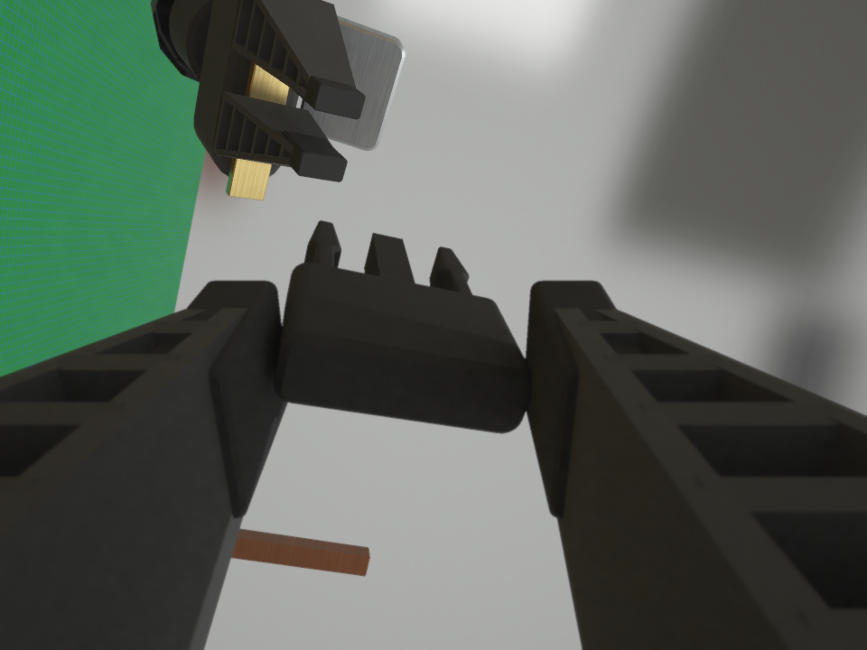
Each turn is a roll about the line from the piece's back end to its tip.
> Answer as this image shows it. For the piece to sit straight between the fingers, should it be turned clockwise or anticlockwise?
Anticlockwise
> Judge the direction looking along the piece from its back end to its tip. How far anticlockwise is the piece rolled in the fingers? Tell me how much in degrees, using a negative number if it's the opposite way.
-16
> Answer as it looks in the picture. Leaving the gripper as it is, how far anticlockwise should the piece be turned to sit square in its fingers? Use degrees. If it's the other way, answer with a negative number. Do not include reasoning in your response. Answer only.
16
